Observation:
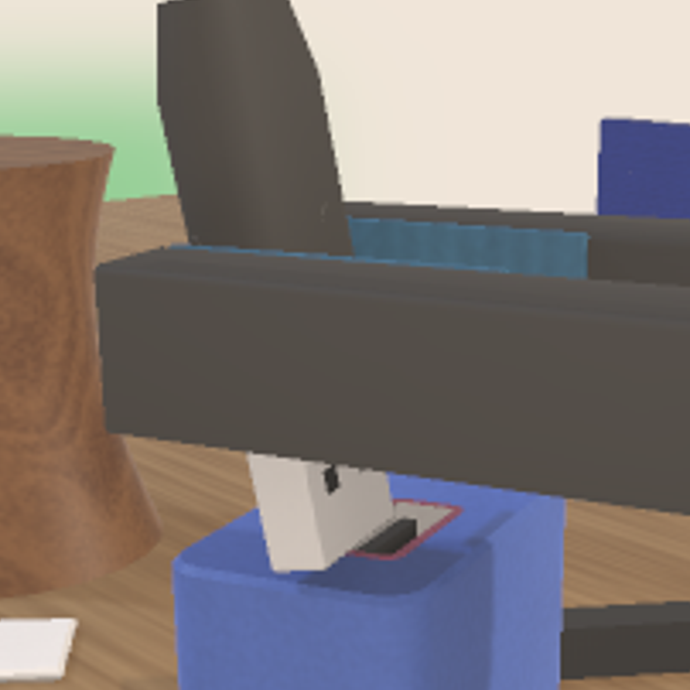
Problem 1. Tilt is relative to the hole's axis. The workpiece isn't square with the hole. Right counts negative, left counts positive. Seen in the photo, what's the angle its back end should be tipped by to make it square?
-10°
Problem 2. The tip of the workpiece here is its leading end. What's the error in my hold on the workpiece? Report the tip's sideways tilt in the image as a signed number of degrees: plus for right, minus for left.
10°
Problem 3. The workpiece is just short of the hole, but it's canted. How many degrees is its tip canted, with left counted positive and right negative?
-10°
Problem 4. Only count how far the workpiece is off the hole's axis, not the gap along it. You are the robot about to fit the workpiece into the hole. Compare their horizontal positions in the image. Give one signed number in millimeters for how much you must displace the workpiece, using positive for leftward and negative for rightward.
-4.5 mm
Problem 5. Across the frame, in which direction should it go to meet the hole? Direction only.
right
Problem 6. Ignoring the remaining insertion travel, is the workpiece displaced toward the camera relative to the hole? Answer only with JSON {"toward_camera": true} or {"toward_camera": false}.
{"toward_camera": true}
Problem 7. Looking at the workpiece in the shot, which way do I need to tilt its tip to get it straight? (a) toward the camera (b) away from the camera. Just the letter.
b
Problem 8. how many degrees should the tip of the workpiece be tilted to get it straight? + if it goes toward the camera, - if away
-3°
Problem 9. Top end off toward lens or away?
away
